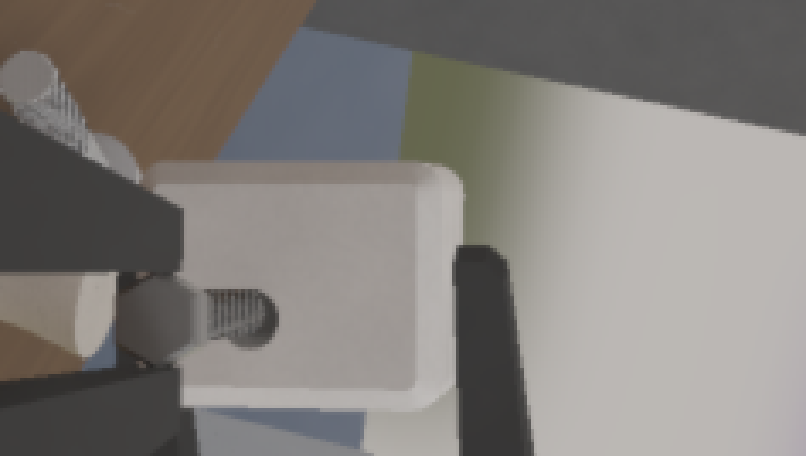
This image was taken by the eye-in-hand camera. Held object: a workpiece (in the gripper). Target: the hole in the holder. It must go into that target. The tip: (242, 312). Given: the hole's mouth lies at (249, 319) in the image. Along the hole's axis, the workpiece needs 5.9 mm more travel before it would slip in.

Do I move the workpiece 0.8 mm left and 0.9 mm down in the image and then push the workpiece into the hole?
Yes. It's already straight, so go ahead.
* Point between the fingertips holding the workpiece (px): (157, 318)
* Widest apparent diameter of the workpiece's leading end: 46 px
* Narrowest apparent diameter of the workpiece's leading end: 45 px
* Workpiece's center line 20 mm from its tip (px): (173, 318)
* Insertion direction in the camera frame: [0.17, -0.04, 0.98]
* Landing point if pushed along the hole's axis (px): (258, 308)
